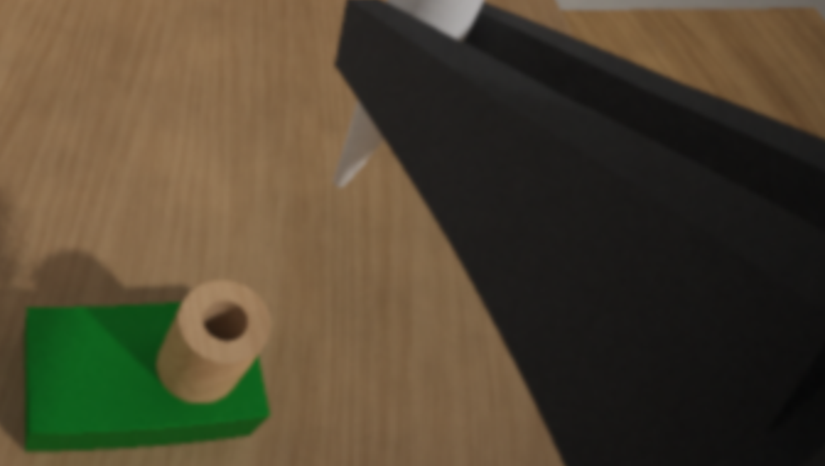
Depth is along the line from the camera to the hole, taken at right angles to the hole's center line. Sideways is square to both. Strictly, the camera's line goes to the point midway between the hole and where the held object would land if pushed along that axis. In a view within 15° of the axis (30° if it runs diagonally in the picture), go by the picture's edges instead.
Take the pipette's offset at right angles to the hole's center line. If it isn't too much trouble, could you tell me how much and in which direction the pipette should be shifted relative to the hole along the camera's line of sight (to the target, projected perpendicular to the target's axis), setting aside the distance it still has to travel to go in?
8.0 mm away from the camera

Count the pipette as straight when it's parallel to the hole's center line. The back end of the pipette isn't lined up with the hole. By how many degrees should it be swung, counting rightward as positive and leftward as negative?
-2°

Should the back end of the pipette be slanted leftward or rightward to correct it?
It should be slanted leftward.

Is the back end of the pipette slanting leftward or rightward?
It slants rightward.

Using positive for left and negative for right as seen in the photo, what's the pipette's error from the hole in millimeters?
-6.0 mm

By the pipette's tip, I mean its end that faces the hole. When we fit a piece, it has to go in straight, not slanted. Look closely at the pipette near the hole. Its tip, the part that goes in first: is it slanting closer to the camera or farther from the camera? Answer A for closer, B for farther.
A
